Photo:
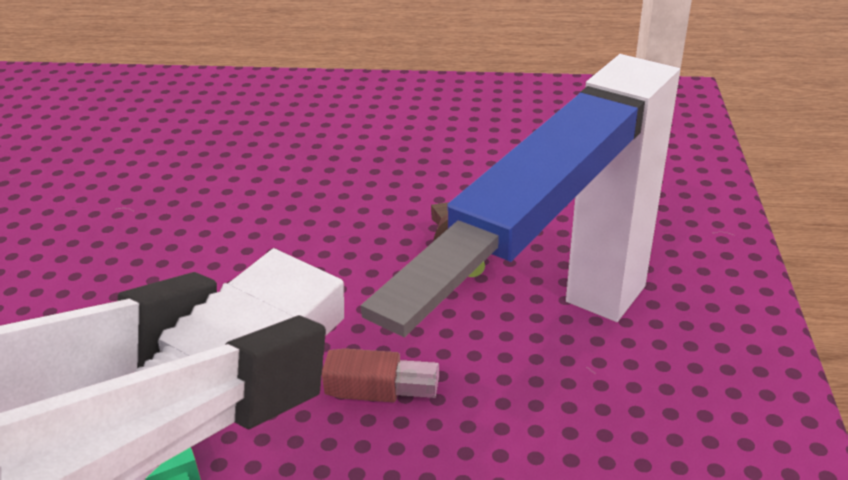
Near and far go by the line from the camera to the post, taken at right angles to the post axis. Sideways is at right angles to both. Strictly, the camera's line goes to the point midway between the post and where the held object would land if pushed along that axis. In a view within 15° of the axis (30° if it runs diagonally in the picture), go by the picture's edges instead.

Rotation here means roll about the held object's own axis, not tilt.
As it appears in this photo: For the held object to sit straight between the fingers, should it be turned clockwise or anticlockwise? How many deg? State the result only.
anticlockwise, 8°

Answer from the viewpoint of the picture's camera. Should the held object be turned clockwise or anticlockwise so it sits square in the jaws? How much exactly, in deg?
anticlockwise, 8°

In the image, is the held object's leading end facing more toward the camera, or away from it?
away
